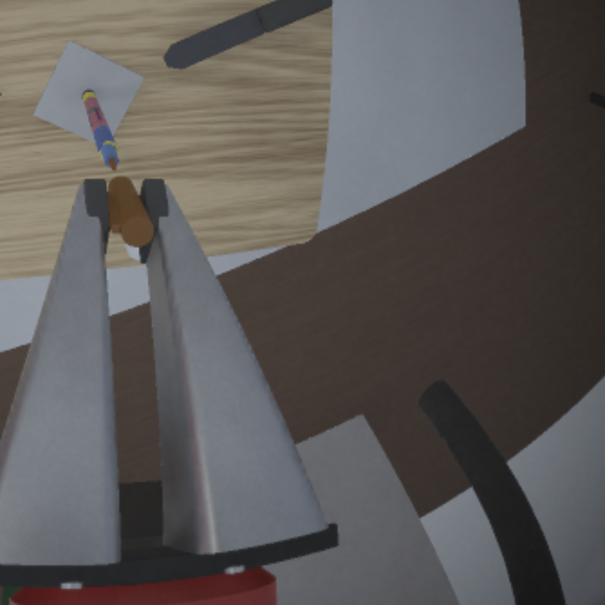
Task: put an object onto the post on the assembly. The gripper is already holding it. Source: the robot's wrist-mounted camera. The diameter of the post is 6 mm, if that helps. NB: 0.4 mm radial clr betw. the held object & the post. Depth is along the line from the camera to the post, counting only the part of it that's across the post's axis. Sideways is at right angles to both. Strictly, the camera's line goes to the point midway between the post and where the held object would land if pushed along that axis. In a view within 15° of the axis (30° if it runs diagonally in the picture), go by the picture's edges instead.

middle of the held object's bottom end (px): (120, 187)
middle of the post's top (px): (114, 168)
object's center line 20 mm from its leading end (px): (129, 209)
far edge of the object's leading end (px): (124, 199)
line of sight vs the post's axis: 22°
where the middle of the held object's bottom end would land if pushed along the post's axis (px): (115, 173)
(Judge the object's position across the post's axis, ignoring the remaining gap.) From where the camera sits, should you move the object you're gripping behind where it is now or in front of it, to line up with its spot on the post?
In front
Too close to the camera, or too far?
Too far.
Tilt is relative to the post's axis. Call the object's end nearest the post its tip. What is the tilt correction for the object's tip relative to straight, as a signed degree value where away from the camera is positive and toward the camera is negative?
-4°
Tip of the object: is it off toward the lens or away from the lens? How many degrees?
Away from the lens, 4°
